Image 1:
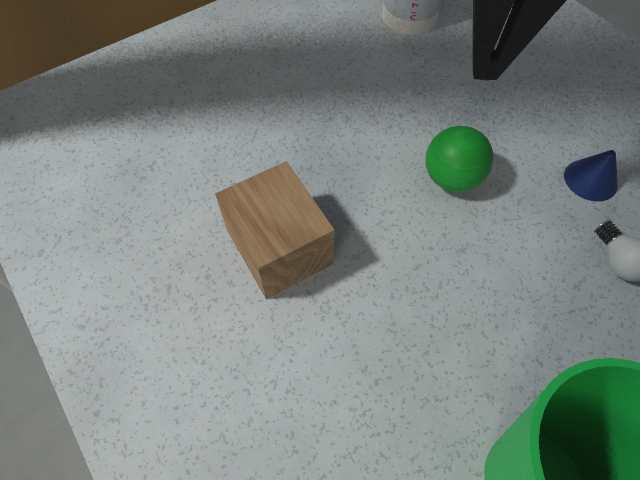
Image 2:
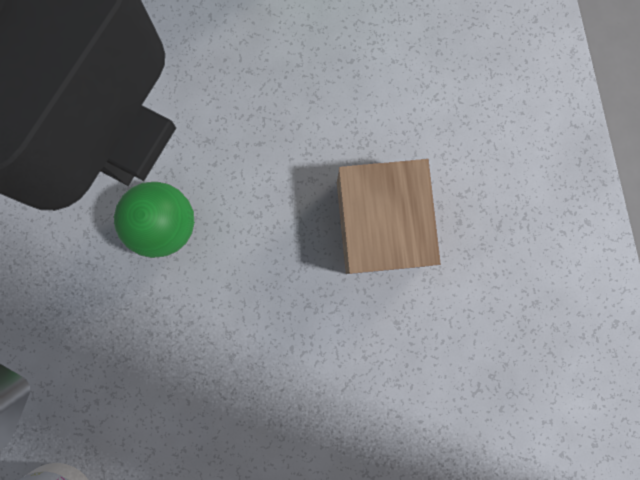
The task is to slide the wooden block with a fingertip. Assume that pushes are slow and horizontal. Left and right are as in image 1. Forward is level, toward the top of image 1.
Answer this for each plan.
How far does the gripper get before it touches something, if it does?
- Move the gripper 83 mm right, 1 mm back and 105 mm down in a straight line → All the way
